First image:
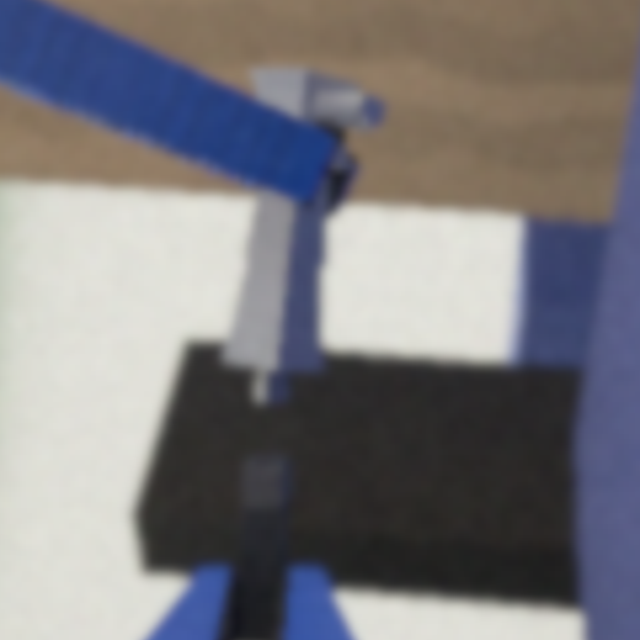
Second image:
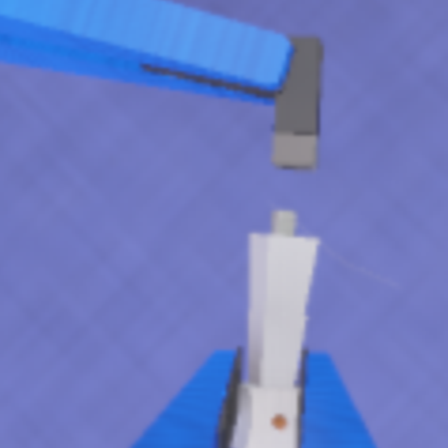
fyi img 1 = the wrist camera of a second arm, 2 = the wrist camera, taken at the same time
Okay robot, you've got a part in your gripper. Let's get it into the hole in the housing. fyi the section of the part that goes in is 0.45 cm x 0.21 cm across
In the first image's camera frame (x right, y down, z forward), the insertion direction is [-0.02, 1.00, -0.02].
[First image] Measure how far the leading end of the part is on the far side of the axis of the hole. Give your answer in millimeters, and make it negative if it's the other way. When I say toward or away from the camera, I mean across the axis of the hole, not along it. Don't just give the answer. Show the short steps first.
The first image: tip at [269, 400], hole at [266, 460]
The second image: tip at [285, 211], hole at [294, 168]
Let g be the gap along the axis, d the offset away from the first image's camera, and s the offset to the right in the first image
s ≈ 0.1 mm
In the first image it looks 7.7 mm out along the axis: 1.0 g + 0.09 d = 7.7
In the second image it looks -1.2 mm across the axis (right is positive): 0.96 d + 0.29 s = -1.2
Solving: g = 7.8 mm, d = -1.3 mm
Answer: -1.3

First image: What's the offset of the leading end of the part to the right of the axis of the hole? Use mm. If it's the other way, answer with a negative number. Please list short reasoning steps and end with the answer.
Tip at [269, 400], hole at [266, 460]
Gap along the axis ≈ 7.9 mm
Pushed straight in, it lands at [267, 461]
Its miss has a component of 0.9 px to the right
Scale that way ≈ 7.78 px/mm
Offset = 0.9 / 7.78 = 0.1 mm
Answer: +0.1

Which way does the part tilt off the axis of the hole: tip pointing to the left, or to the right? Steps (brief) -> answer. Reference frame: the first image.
Tip at [269, 400]
30 mm back along its center line: [295, 169]
If it were straight, that would be at [275, 169]
The difference has a component of 20.8 px to the right
At about 7.81 px/mm, that's 20.8 / 7.81 = 2.7 mm
Its back end leans asin(2.7 / 30) = 5° that way, so its tip points to the left
Answer: left

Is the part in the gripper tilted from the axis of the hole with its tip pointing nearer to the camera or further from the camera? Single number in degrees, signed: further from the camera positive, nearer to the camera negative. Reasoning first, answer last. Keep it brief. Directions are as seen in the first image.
If it were straight, the part would be seen about 87° from end-on
It's seen about 84° from end-on
Its back end leans 87 - 84 = 3° nearer to the camera, so its tip points further from the camera
Answer: +3

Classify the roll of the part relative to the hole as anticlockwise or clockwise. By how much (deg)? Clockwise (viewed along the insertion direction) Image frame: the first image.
Hard to tell from this view: probably between 40 deg clockwise and 3 deg clockwise. A closer look or another angle would help.
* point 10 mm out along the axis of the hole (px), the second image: [291, 223]
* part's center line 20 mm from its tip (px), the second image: [276, 323]
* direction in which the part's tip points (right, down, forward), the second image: [0.08, -0.99, 0.07]
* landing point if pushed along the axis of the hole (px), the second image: [288, 168]

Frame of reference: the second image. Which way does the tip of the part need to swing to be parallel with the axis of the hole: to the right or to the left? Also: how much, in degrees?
2 deg left

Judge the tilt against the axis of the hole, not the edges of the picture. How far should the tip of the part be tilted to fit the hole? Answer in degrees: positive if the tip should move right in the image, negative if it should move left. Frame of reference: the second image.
-2°
